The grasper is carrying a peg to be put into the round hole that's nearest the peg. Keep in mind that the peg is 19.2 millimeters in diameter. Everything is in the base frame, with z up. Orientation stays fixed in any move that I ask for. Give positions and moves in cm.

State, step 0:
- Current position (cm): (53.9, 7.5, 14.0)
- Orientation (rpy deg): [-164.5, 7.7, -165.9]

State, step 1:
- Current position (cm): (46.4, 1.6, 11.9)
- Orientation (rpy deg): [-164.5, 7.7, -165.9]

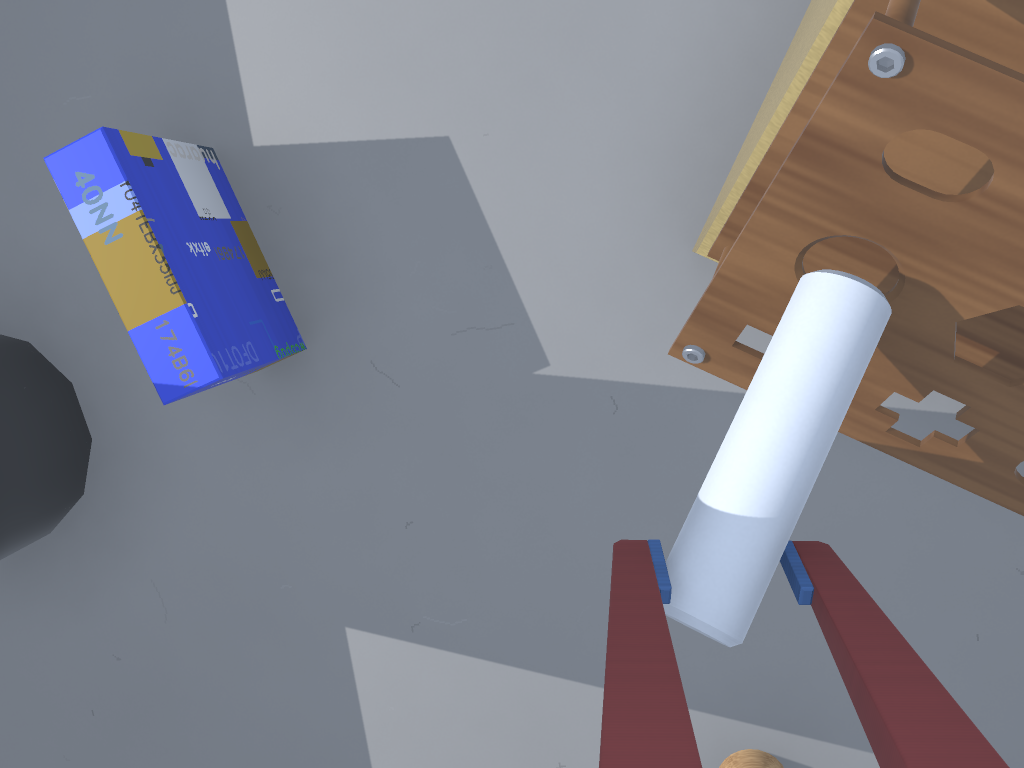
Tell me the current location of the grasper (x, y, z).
(46.4, 1.6, 11.9)
